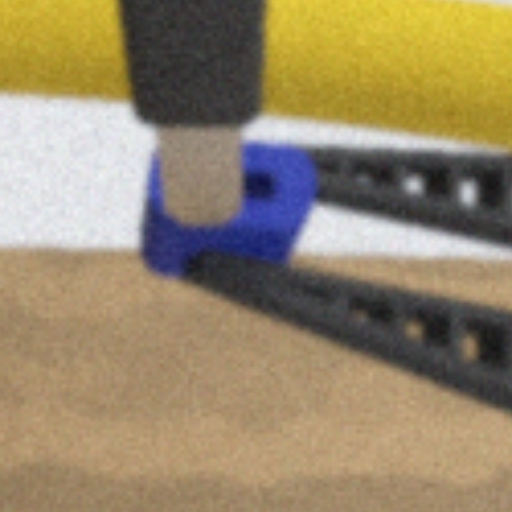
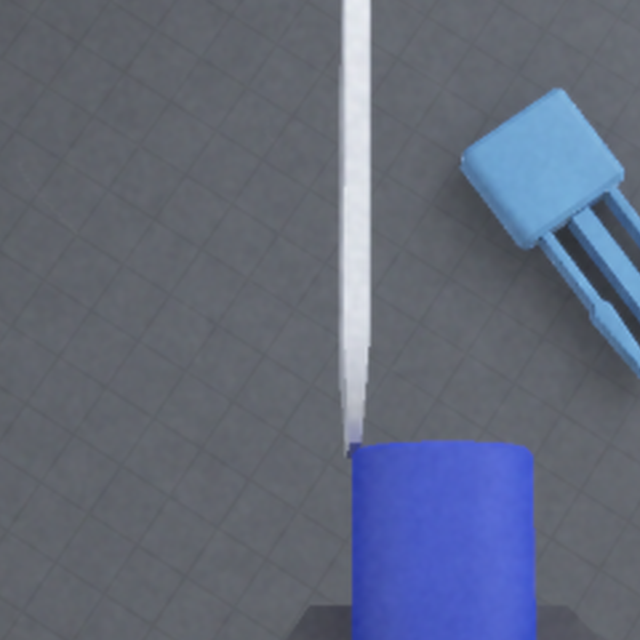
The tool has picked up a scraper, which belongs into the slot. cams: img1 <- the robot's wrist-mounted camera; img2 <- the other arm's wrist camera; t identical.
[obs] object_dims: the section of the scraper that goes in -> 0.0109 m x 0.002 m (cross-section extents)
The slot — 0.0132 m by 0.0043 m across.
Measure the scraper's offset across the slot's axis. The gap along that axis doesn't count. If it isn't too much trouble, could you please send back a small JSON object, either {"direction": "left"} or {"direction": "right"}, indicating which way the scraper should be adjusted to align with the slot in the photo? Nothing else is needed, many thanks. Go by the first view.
{"direction": "right"}
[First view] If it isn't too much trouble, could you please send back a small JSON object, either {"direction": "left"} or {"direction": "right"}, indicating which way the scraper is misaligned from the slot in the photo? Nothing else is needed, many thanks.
{"direction": "left"}
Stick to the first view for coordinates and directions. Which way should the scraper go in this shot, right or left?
It should go right.
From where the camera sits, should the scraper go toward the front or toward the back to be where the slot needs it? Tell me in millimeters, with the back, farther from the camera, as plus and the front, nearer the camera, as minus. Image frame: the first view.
+7.2 mm
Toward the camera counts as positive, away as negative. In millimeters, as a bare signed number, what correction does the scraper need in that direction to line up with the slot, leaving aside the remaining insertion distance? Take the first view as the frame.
-7.2
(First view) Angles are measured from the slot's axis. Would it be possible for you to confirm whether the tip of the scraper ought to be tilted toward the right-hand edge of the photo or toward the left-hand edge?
It ought to be tilted toward the left-hand edge.
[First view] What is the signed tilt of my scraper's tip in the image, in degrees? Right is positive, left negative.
5.4°
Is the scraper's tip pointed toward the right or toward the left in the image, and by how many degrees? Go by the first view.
Toward the right, 5.4°
